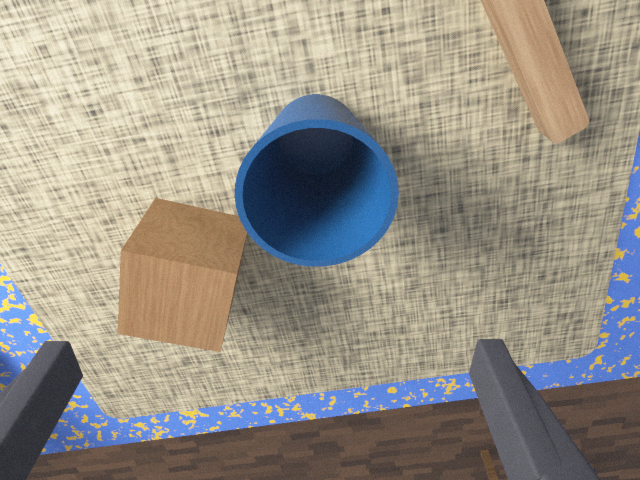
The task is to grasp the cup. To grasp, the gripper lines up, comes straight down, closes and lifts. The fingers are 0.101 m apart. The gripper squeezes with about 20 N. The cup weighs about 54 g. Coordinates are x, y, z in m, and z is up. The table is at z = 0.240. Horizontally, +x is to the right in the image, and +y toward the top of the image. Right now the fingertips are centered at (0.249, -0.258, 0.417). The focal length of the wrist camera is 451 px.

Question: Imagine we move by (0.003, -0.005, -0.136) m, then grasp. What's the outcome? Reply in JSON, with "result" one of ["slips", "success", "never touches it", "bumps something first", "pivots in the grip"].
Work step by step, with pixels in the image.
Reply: Open fingertips: (203, 166) and (398, 166)
Their height above the table: 0.041 m
Way in: clear.
The fingers overlap it by 0.040 m from their tips.
Width at the pads: 0.069 m
Once gripped, the pads press on it head-on.
Weight: about 54 g
Center of mass: (316, 162), 0.002 m horizontally from the middle of where it's gripped
The pads can hold that.
Answer: {"result": "success"}
